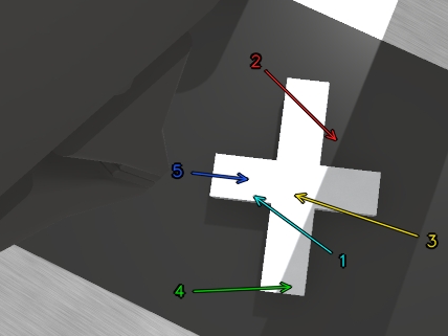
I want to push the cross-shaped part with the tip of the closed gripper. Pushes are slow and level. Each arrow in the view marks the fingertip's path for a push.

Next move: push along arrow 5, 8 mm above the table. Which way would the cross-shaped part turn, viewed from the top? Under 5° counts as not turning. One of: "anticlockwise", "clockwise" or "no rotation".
no rotation
